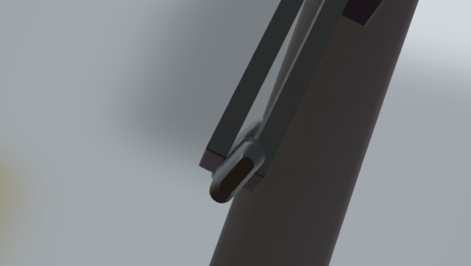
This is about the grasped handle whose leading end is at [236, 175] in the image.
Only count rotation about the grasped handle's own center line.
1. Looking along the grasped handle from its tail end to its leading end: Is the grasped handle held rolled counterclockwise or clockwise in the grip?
Counterclockwise

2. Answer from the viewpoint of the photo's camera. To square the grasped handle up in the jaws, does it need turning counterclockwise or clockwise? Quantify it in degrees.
14.7° counterclockwise

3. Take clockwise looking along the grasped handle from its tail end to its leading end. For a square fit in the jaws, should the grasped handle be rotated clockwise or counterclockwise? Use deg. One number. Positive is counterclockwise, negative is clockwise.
-14.7

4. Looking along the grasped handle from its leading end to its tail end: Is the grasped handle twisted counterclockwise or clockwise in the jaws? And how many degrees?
14.7° clockwise
